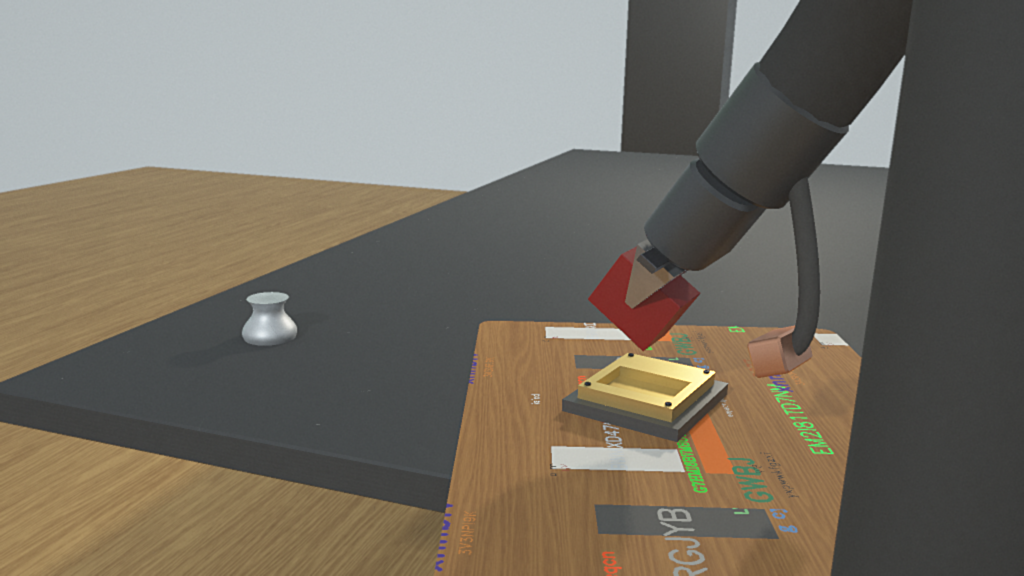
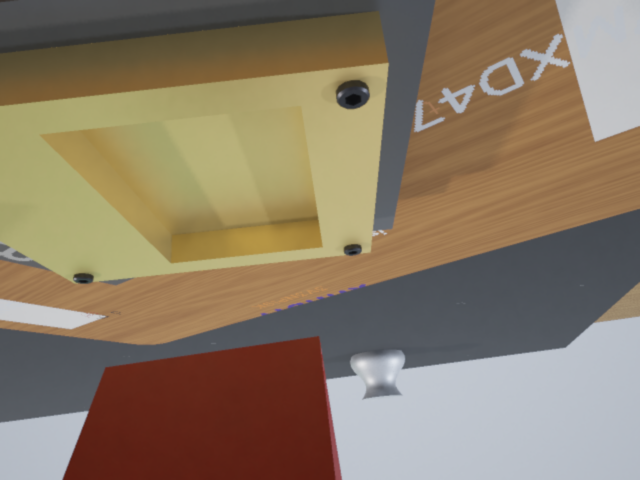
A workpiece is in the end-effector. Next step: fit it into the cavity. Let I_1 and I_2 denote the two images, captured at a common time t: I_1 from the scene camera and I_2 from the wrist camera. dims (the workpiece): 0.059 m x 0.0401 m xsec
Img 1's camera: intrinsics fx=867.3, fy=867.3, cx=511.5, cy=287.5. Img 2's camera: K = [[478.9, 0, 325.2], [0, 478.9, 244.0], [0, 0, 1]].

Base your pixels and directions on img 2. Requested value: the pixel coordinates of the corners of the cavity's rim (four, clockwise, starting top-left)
(38, 134), (301, 105), (322, 247), (171, 263)
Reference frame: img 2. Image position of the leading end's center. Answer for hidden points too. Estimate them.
(244, 443)
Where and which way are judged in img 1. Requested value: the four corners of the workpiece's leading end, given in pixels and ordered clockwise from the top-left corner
(588, 300), (611, 287), (663, 335), (642, 351)
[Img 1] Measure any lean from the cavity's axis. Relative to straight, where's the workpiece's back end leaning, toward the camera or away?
It's leaning toward the camera.
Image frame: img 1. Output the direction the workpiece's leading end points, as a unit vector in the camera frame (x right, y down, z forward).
[-0.47, 0.69, 0.55]
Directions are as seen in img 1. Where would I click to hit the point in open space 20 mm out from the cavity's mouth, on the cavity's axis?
(645, 358)
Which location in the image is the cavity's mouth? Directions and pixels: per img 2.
(218, 205)
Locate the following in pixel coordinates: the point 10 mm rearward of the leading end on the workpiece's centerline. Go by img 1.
(633, 309)
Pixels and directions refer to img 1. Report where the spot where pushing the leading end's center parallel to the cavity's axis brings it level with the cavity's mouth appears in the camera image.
(622, 377)
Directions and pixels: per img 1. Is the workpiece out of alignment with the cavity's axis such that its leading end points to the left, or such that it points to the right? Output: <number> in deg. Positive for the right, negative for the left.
-30
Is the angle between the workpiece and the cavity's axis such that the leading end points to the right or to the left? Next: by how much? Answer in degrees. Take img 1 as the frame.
left, 30°
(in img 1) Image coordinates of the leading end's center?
(626, 318)
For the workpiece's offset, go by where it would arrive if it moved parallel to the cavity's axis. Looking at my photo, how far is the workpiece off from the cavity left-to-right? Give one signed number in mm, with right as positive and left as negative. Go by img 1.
-16.7 mm
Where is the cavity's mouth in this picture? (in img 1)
(643, 382)
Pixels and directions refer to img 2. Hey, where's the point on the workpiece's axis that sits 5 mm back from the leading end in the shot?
(243, 464)
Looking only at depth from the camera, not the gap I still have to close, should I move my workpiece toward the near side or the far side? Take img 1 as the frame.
Toward the near side.
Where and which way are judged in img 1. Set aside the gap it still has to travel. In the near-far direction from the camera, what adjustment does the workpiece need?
Move it nearer the camera.
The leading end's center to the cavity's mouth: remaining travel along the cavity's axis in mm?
50.1 mm
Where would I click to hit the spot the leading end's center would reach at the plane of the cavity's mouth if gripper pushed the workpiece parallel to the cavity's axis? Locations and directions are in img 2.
(239, 236)
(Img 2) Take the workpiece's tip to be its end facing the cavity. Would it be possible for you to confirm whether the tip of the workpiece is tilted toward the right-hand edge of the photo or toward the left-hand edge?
It is tilted toward the right-hand edge.
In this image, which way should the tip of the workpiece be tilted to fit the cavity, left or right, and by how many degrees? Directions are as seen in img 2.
Left, 5 degrees
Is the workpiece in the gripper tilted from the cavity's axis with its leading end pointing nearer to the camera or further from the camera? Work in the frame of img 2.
further
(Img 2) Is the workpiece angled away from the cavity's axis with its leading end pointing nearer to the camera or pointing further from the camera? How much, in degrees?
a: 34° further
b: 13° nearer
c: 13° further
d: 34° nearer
a
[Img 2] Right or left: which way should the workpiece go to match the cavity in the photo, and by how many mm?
Left, 4.8 mm
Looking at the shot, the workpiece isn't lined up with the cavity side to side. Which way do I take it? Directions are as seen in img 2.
Left
